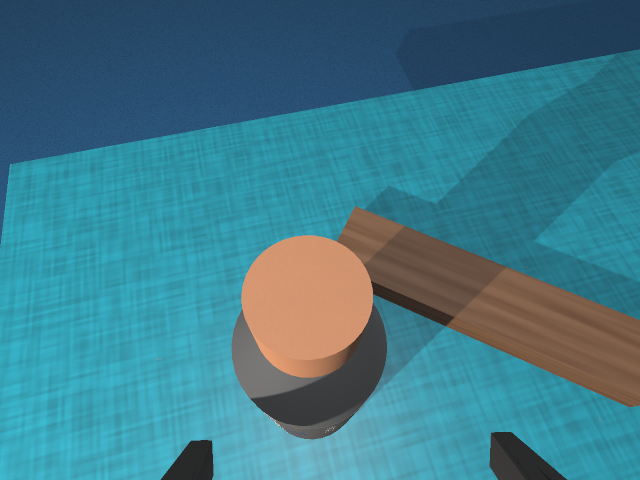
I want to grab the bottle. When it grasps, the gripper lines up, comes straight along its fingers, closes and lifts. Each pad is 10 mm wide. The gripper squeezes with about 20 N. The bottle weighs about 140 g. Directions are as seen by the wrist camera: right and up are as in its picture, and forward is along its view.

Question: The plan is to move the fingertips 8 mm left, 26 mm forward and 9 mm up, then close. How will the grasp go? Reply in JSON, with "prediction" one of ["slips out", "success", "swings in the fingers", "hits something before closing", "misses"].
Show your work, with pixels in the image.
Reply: Open fingertips: [208, 387] and [430, 381]
Their height above the table: 76 mm
Way in: clear.
The fingers overlap it by 25 mm from their tips.
Width at the pads: 43 mm
Once gripped, the pads press on it about 15° from head-on.
Weight: about 140 g
Center of mass: [310, 364]
The pads can hold that.
Answer: {"prediction": "success"}

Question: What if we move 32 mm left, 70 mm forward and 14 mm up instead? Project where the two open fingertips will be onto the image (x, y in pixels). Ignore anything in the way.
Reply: [180, 337] and [348, 334]

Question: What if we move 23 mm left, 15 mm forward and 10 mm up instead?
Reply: [148, 396] and [391, 390]

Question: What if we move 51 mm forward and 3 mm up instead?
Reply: [247, 379] and [435, 375]

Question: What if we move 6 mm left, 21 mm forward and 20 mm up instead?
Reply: [209, 357] and [442, 352]

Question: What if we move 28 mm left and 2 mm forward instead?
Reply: [110, 453] and [384, 445]
